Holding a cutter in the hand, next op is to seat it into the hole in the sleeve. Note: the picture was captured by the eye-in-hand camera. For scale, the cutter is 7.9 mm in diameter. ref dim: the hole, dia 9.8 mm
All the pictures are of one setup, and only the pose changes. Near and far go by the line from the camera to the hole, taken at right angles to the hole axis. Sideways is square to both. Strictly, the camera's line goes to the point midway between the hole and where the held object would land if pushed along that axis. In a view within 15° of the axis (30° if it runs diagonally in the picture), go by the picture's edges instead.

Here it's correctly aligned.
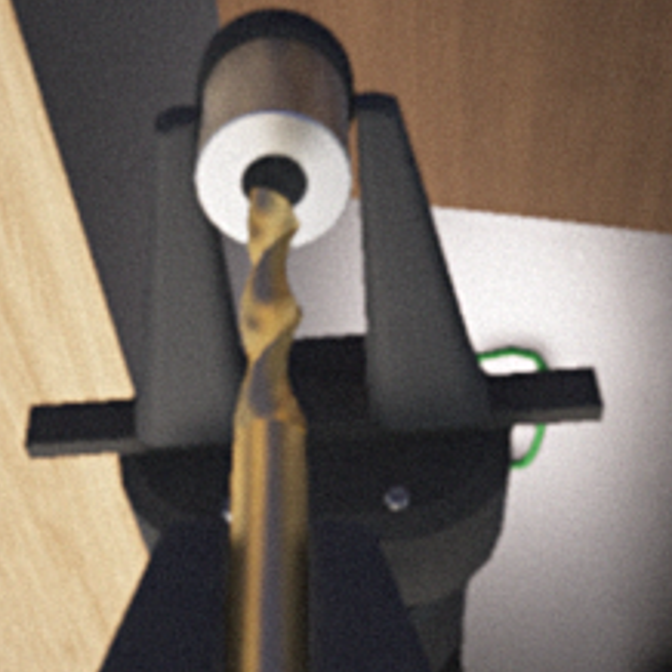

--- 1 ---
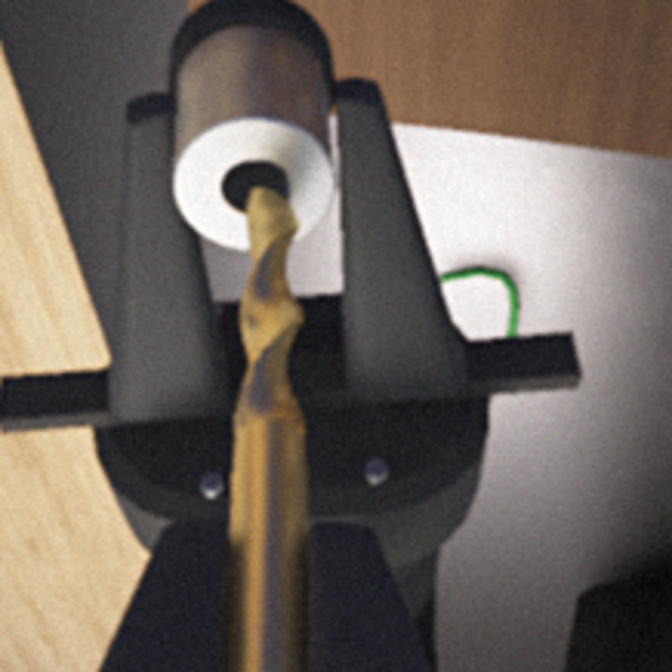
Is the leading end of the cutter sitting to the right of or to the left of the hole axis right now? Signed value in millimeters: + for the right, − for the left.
3
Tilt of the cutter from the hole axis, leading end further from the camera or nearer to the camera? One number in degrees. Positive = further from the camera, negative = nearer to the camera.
6
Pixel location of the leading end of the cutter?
(274, 205)
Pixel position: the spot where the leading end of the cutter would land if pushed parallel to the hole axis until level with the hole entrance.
(274, 202)

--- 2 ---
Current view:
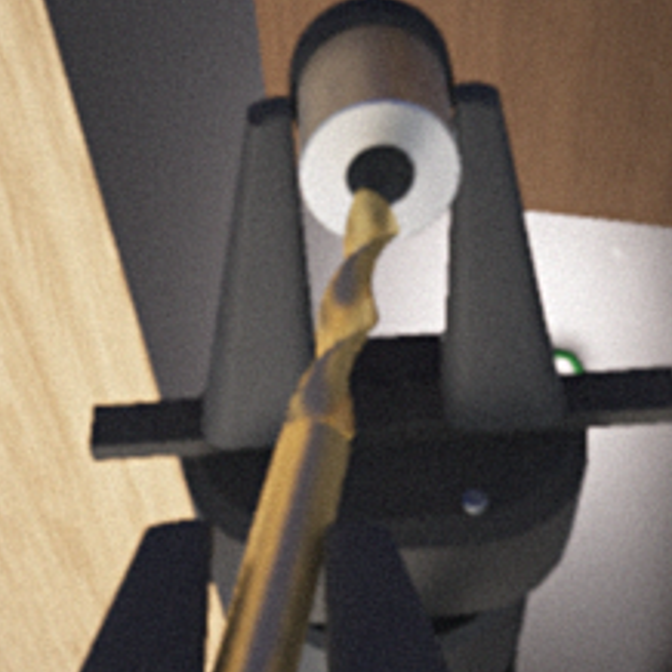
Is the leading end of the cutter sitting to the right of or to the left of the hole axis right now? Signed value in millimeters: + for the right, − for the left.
-1
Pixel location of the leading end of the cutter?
(377, 209)
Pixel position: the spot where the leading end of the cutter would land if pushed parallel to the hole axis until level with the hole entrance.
(376, 201)

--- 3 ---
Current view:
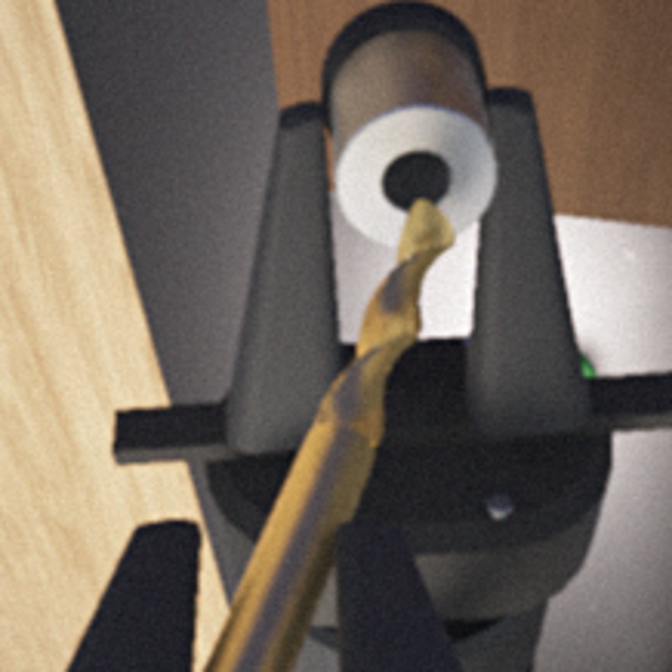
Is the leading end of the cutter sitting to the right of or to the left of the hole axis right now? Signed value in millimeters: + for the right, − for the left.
2
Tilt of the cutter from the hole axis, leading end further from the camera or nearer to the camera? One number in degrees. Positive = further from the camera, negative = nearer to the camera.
4
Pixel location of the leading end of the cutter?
(435, 220)
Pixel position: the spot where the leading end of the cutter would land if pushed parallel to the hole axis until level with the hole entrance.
(433, 209)

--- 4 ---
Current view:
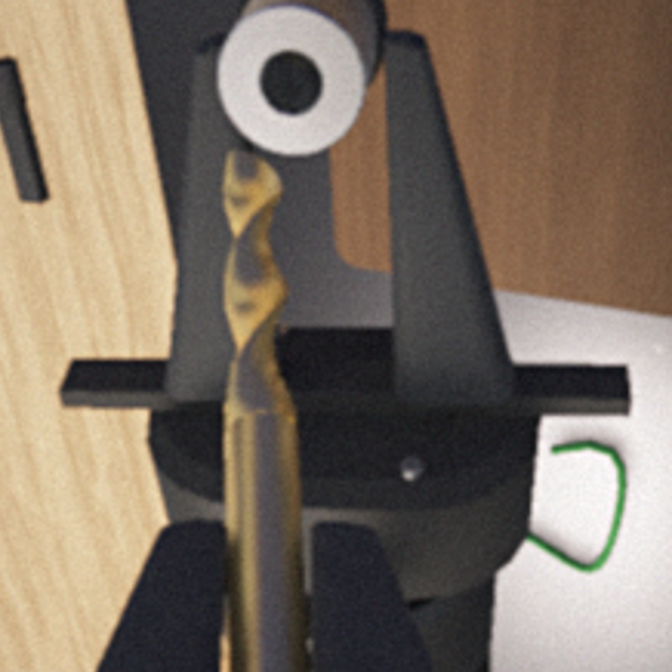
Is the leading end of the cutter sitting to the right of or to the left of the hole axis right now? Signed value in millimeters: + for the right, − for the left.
0
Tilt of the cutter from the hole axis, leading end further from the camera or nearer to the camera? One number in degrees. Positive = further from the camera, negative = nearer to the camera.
-9
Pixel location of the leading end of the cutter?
(252, 167)
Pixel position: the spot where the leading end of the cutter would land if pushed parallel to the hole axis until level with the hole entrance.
(279, 105)

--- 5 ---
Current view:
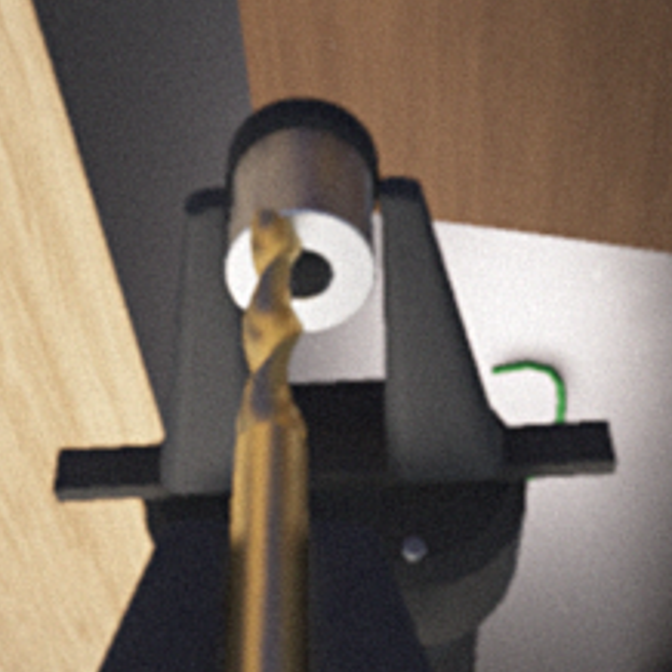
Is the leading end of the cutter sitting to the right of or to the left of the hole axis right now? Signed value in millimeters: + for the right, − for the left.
-4
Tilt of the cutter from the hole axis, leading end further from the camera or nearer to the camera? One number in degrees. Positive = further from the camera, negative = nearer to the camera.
4
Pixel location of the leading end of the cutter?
(276, 225)
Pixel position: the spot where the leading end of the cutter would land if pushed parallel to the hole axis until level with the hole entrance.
(277, 222)

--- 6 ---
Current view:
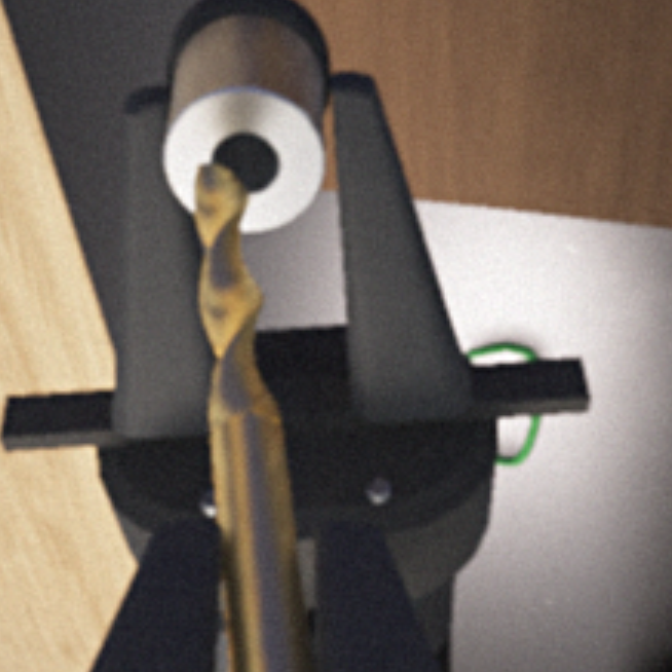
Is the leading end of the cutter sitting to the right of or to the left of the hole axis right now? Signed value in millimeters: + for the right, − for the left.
-3
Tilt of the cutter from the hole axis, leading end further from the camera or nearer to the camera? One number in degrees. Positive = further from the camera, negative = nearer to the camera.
-3
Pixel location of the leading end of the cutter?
(219, 179)
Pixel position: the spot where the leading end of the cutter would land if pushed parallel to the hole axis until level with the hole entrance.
(221, 163)

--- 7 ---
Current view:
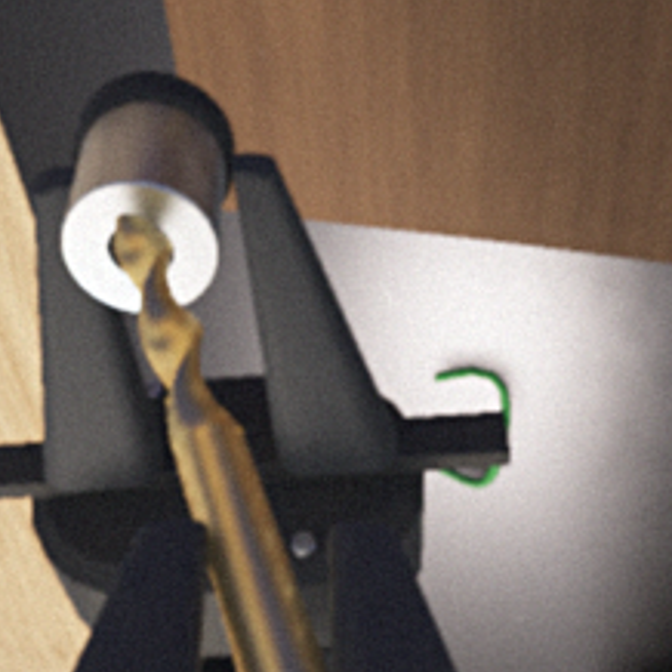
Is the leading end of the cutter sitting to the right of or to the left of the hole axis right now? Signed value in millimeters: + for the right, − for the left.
-1
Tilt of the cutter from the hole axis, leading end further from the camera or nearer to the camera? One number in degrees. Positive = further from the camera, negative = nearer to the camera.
6
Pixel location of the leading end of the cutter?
(138, 228)
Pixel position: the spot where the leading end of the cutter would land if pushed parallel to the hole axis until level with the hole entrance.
(139, 222)
